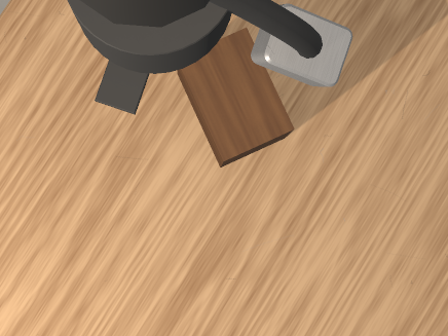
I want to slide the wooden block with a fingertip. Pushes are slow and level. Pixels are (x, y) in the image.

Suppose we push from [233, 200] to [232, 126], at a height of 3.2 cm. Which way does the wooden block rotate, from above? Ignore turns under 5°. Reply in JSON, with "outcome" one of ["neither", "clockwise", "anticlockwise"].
{"outcome": "neither"}
